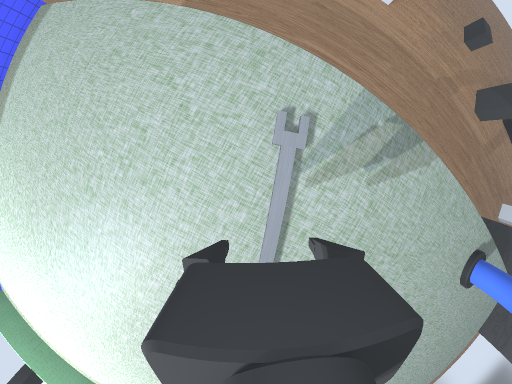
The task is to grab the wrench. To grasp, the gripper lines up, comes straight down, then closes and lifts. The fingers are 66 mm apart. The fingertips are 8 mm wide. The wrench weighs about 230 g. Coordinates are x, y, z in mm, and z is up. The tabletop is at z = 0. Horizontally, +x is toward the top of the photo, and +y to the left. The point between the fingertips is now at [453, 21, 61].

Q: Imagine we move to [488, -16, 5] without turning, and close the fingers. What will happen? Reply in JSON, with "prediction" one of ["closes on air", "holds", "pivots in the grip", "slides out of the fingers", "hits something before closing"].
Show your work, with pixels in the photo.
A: Open fingertips: [269, 191] and [329, 190]
Their height above the table: 5 mm
Way in: clear.
The fingers overlap it by 4 mm from their tips.
Width at the pads: 16 mm
Once gripped, the pads press on it about 5° from head-on.
Weight: about 230 g
Center of mass: [280, 192], 1 mm horizontally from the middle of where it's gripped
The pads can hold that.
Answer: {"prediction": "holds"}

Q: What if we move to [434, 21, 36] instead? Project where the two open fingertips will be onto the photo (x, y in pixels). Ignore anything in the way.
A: [232, 252] and [300, 250]

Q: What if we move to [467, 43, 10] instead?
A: [213, 212] and [276, 211]
